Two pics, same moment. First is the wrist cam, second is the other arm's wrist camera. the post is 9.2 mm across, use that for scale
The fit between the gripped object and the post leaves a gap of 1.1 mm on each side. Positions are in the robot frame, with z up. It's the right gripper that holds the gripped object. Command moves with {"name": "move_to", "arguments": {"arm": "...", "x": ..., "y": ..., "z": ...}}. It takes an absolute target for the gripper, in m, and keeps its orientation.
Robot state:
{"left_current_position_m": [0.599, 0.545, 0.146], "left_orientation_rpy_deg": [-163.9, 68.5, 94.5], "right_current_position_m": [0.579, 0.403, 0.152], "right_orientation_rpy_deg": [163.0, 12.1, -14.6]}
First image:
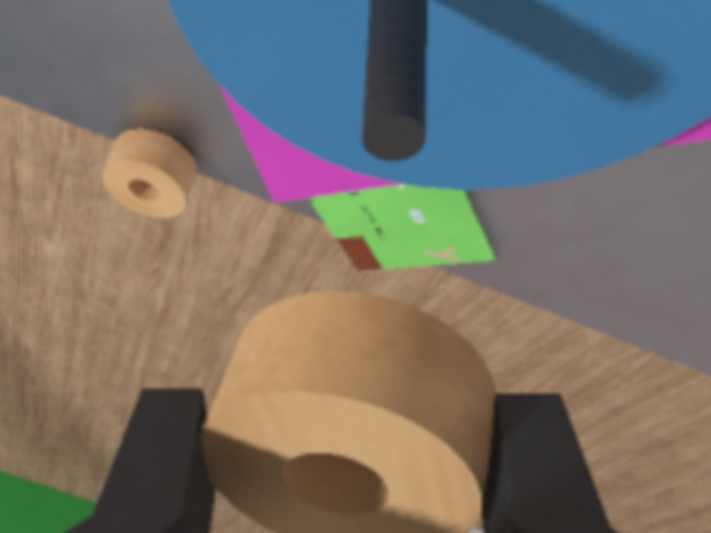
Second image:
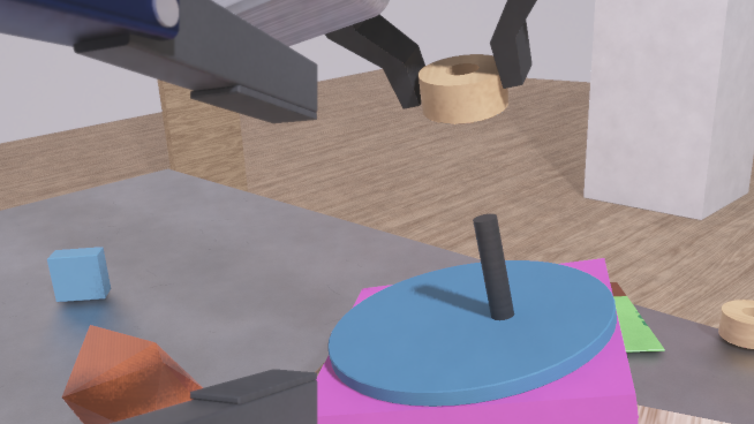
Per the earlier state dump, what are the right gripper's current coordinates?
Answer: [0.579, 0.403, 0.152]
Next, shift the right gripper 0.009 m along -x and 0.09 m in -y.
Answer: {"name": "move_to", "arguments": {"arm": "right", "x": 0.570, "y": 0.313, "z": 0.152}}
